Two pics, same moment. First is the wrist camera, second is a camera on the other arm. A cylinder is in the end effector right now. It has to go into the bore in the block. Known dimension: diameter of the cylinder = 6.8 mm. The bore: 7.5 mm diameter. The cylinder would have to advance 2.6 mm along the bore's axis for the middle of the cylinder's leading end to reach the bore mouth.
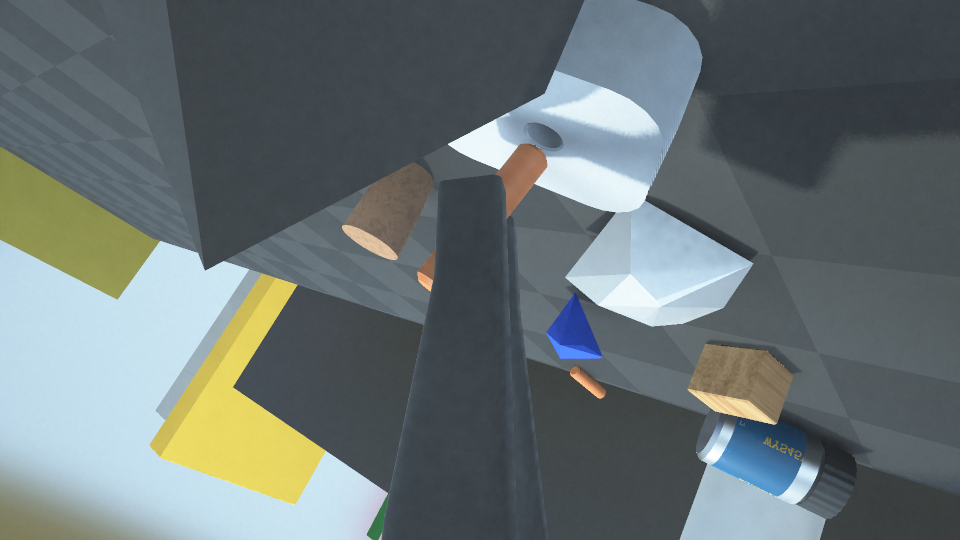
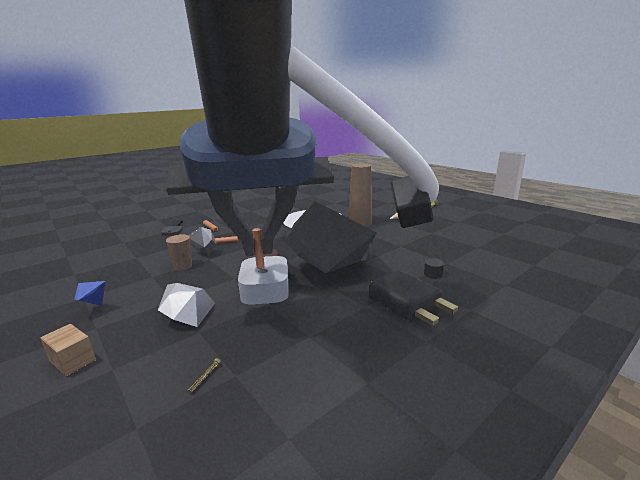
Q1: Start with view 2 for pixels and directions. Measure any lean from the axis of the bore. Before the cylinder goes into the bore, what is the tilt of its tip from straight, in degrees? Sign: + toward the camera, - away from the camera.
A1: +10.1°
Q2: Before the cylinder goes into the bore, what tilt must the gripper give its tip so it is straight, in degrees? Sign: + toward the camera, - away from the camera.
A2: -10.1°
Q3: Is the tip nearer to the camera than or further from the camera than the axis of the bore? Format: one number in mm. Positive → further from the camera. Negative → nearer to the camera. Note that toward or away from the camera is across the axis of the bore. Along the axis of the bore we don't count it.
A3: 0.4
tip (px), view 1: (536, 152)
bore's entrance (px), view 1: (543, 137)
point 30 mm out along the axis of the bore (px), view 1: (471, 270)
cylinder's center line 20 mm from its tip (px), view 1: (473, 231)
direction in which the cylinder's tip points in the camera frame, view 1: [0.60, -0.77, 0.21]
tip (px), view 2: (260, 268)
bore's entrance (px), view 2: (263, 270)
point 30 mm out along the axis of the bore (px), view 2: (259, 237)
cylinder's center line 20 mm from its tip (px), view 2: (258, 244)
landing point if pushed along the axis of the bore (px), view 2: (261, 270)
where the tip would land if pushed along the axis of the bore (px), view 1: (541, 141)
